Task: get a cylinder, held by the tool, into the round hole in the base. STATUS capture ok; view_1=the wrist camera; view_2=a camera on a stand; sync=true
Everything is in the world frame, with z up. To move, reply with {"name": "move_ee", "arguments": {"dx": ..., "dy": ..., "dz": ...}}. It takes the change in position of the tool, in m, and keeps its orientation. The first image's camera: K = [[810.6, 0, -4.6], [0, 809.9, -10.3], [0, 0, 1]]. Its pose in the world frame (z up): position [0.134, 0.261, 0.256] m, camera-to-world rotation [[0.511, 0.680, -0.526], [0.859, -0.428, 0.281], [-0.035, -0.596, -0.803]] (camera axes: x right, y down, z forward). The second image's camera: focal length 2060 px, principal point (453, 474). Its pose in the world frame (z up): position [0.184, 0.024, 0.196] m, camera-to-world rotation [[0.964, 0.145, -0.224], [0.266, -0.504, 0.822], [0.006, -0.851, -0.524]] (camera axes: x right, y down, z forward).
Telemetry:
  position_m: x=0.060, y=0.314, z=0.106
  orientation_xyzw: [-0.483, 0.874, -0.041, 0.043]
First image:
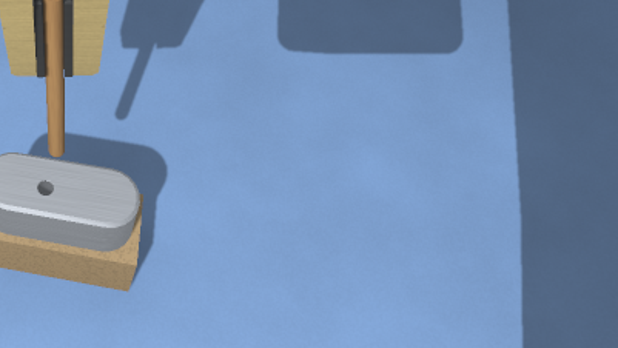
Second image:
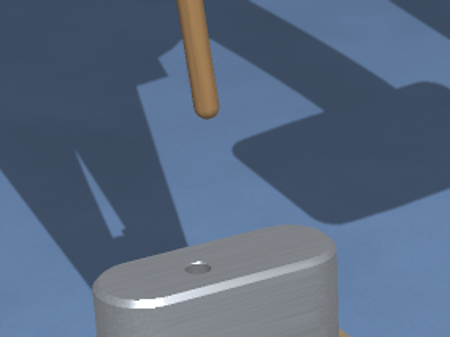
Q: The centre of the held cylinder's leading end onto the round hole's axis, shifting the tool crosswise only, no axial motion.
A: {"name": "move_ee", "arguments": {"dx": -0.003, "dy": -0.001, "dz": 0.000}}
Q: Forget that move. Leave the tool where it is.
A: {"name": "move_ee", "arguments": {"dx": 0.000, "dy": 0.000, "dz": 0.000}}
